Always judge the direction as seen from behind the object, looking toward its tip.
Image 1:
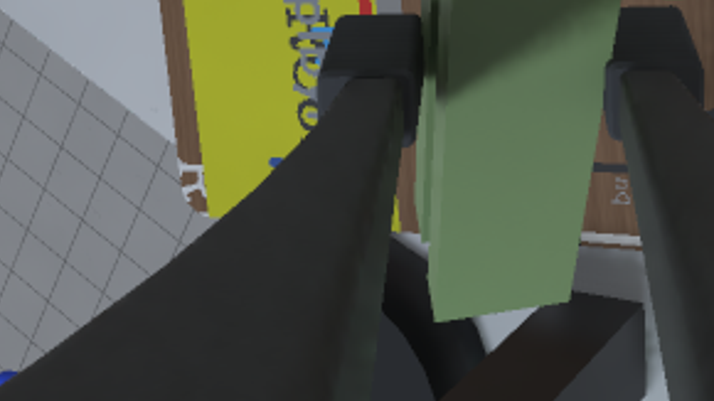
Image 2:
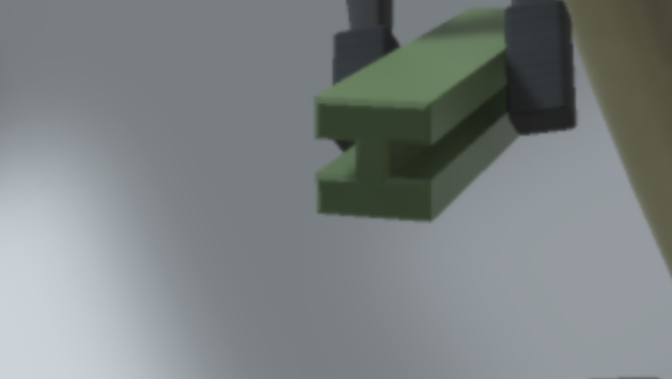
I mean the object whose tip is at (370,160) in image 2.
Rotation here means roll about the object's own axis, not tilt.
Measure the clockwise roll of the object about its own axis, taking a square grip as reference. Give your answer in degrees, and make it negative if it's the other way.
-9.5
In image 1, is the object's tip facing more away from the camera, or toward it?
away
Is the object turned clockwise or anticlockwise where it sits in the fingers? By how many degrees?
anticlockwise, 9.5°
